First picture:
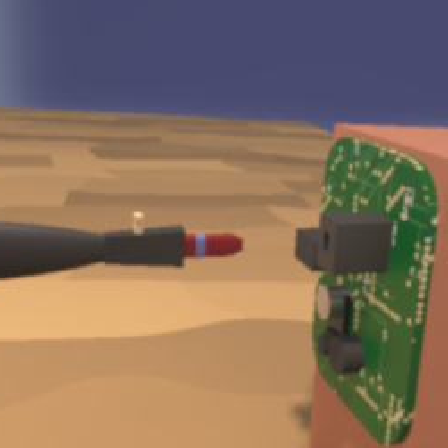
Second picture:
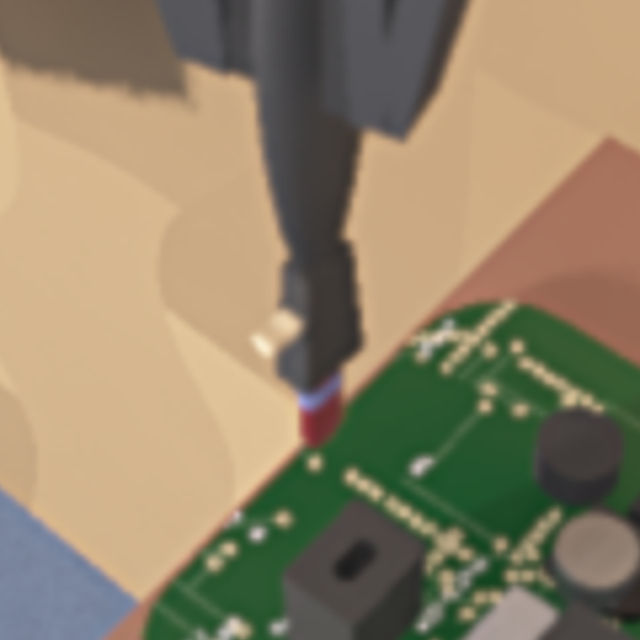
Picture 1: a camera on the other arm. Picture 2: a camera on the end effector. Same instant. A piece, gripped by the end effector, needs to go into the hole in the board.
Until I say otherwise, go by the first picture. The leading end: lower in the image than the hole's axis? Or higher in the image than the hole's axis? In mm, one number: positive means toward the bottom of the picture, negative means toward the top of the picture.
-0.2
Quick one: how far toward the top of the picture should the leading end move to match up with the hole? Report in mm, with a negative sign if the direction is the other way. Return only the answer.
-0.2
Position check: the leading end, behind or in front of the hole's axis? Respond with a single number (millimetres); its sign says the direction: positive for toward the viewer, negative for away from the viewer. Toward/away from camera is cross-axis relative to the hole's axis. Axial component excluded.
2.9
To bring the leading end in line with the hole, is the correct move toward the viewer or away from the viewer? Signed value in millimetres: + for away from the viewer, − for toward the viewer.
2.9
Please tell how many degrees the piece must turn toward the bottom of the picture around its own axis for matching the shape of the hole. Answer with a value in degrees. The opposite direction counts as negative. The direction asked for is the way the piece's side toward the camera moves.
-4
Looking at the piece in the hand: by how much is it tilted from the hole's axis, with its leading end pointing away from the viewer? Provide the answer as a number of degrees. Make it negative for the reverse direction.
0
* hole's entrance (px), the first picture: [326, 243]
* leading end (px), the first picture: [242, 244]
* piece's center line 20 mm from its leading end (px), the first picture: [120, 248]
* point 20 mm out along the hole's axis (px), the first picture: [218, 246]
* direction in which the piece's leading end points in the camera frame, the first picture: [0.93, -0.03, 0.38]
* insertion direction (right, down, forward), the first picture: [0.93, -0.03, 0.38]
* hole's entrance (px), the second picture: [355, 560]
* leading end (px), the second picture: [321, 438]
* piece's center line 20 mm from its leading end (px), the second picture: [318, 276]
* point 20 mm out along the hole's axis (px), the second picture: [357, 423]
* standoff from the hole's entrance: 16.6 mm
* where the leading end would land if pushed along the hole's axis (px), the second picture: [322, 550]
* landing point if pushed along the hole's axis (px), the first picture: [332, 241]
